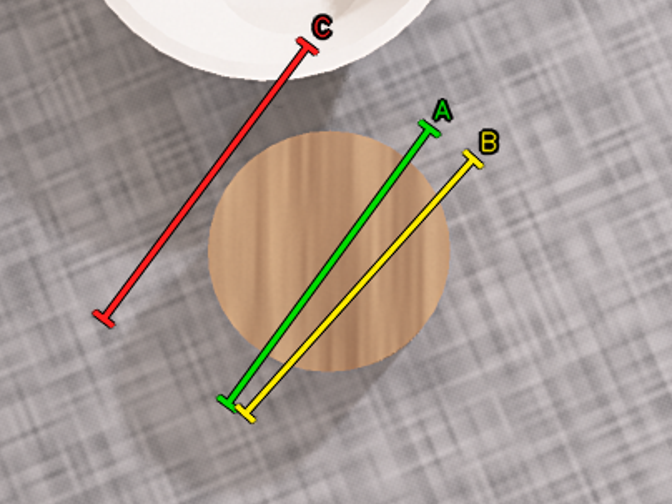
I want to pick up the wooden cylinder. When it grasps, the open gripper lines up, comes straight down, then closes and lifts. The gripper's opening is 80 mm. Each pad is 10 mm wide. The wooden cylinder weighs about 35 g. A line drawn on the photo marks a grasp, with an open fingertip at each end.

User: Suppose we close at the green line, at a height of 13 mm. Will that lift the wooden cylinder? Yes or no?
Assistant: Yes
